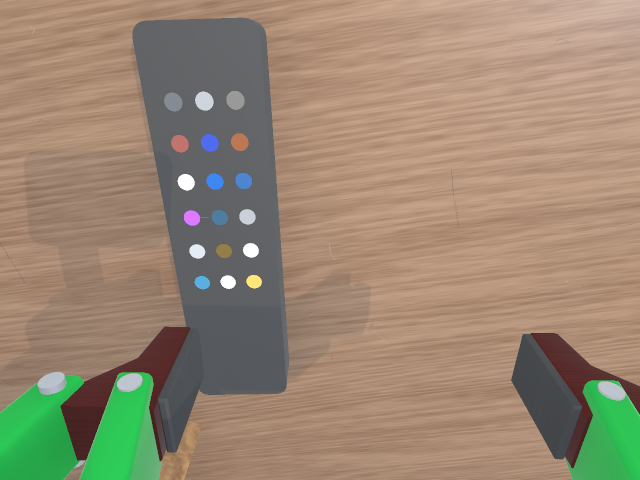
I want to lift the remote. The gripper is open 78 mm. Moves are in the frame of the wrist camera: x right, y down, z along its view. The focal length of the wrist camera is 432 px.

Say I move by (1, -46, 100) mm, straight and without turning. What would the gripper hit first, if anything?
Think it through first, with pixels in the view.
Path of the gripper's tip: (358, 354) to (341, 204)
Height above the table: 106 mm to -5 mm
After 88 mm, a finger hits the remote at (249, 205).
Answer: The remote
